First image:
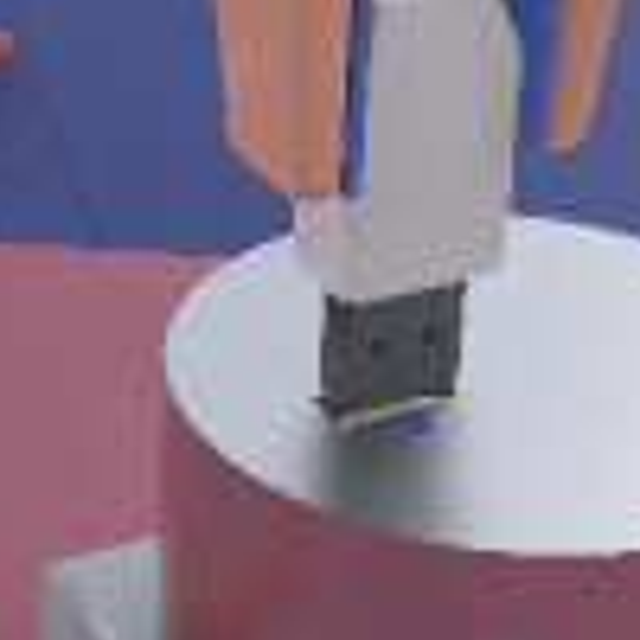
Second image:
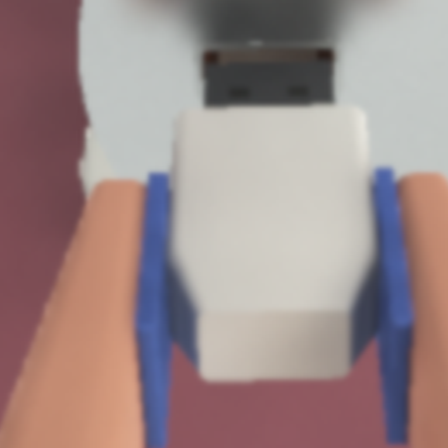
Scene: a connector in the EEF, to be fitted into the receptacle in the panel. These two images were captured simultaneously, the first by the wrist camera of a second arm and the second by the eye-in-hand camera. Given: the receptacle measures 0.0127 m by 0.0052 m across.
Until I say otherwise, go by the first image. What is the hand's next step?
It's lined up and straight, so guide it straight in.
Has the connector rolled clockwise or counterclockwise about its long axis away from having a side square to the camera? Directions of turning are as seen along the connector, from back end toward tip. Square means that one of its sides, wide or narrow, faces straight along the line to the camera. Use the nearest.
Counterclockwise
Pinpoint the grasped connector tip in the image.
[388, 385]
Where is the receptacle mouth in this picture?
[386, 397]
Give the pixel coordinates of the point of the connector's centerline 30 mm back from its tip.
[410, 76]
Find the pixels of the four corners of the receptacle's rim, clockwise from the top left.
[309, 398], [430, 369], [462, 395], [339, 426]
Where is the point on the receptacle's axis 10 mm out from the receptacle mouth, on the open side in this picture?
[393, 298]
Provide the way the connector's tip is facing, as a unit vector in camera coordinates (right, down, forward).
[-0.01, 0.90, 0.44]
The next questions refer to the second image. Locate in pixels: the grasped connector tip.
[268, 81]
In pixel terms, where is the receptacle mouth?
[268, 72]
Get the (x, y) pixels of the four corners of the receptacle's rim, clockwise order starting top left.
[200, 50], [335, 47], [334, 94], [203, 97]
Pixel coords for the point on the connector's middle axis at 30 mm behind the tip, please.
[272, 275]
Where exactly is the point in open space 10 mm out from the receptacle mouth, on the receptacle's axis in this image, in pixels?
[270, 128]
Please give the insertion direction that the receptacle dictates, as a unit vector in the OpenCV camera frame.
[-0.02, -0.57, 0.82]
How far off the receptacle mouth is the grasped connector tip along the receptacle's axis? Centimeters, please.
0.13 cm
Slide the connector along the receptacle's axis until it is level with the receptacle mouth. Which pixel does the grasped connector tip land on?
[268, 74]
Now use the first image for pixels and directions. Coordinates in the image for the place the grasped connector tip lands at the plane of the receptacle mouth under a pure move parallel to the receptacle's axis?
[387, 398]
